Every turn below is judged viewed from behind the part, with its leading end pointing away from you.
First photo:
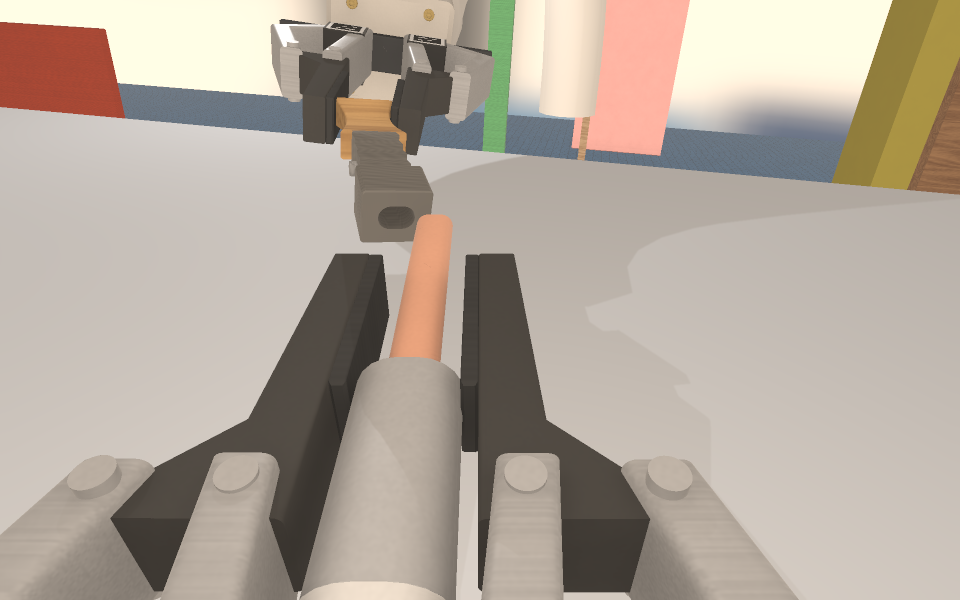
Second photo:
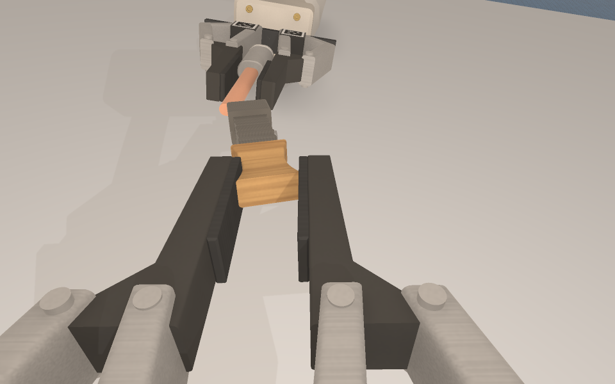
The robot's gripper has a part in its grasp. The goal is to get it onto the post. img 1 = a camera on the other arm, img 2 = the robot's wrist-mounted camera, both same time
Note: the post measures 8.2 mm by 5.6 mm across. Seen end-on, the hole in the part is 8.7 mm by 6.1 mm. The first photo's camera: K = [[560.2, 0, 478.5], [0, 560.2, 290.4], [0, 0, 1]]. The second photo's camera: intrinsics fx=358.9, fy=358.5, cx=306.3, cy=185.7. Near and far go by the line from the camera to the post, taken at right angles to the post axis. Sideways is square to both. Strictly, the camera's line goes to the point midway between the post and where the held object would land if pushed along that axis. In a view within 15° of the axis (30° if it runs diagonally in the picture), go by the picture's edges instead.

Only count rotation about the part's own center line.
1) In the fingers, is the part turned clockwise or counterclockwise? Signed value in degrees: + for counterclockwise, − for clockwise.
0
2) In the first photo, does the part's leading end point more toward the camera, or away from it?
toward
